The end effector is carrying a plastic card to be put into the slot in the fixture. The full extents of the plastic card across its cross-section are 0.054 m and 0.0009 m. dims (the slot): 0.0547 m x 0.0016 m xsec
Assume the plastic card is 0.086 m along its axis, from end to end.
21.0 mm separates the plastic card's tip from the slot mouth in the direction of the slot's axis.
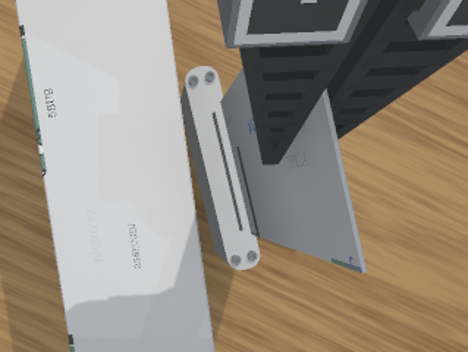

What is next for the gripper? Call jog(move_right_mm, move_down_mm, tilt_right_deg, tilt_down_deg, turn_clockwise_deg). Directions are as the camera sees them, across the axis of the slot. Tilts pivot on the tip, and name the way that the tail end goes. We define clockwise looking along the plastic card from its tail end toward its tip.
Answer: jog(0.0, 0.0, 0, 0, 0)

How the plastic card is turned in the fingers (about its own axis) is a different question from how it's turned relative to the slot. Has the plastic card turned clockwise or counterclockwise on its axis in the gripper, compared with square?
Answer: Counterclockwise
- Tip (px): (236, 168)
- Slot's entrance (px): (227, 172)
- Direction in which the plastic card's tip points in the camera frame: [0.00, -0.06, 1.00]
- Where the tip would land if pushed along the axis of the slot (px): (227, 172)
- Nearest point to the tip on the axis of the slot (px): (237, 168)
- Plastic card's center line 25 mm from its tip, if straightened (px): (252, 162)
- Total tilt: 0°
